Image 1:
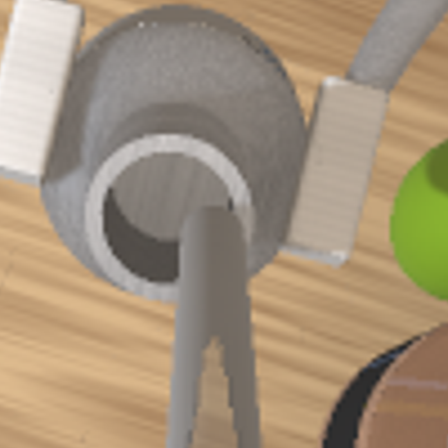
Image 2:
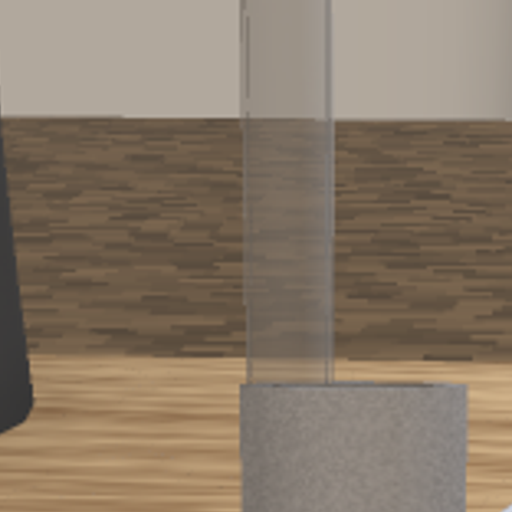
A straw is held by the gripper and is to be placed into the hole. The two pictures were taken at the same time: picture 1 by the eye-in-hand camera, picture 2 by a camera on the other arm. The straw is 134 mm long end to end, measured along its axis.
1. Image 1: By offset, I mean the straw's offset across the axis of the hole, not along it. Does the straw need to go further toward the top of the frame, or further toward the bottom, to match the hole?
Further toward the top

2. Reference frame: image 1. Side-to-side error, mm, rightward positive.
6.0 mm
